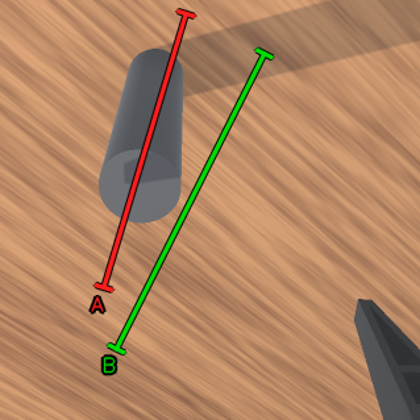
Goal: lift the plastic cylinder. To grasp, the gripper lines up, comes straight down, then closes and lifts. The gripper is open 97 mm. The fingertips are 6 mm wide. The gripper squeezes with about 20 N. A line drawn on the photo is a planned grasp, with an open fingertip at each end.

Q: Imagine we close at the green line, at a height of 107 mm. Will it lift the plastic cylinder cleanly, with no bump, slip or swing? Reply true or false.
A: false
